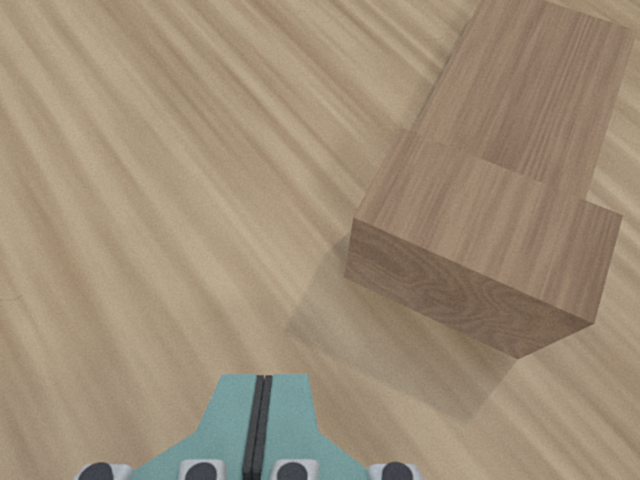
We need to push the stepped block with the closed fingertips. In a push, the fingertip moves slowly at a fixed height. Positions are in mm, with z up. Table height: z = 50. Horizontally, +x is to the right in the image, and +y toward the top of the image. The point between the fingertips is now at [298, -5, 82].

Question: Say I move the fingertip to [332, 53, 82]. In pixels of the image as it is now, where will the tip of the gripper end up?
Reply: [413, 165]

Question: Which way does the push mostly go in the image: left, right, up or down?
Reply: up

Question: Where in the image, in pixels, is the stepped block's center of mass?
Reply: [494, 167]

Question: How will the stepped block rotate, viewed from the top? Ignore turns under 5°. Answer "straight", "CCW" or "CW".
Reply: CW
